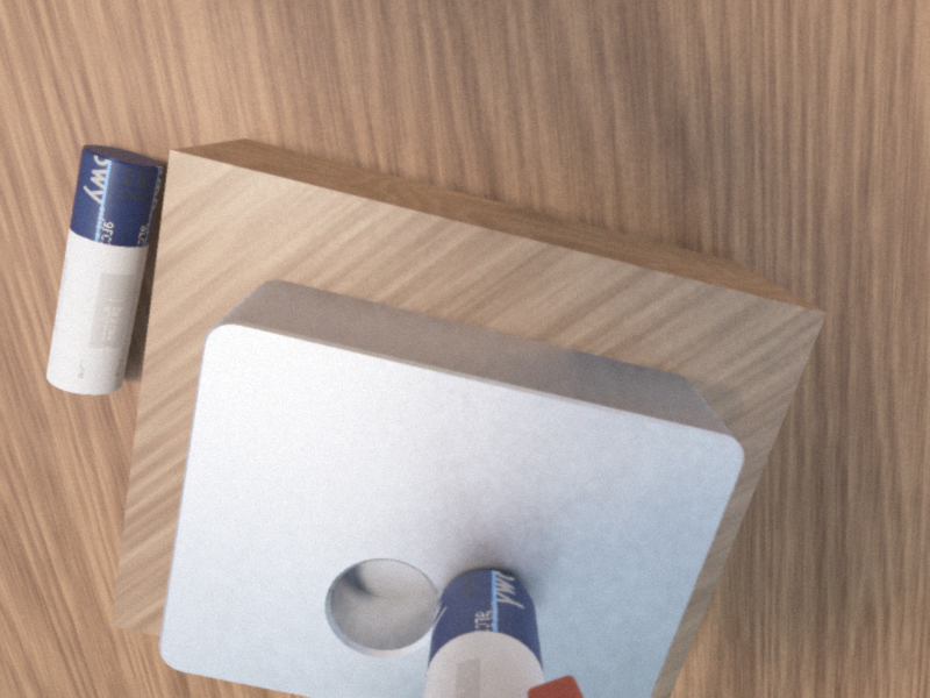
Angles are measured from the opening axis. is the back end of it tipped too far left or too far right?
left

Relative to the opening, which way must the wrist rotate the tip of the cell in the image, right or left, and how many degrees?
Left, 2 degrees

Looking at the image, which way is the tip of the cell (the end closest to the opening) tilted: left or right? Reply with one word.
right

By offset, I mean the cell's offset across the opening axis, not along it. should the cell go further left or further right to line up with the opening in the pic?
further left

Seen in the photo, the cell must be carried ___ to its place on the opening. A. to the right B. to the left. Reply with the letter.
B

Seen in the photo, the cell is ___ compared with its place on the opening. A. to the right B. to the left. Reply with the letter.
A

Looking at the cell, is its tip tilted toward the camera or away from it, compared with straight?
away

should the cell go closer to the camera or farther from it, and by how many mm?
farther from the camera, 1 mm

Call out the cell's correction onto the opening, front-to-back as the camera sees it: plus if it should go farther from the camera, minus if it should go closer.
+1 mm
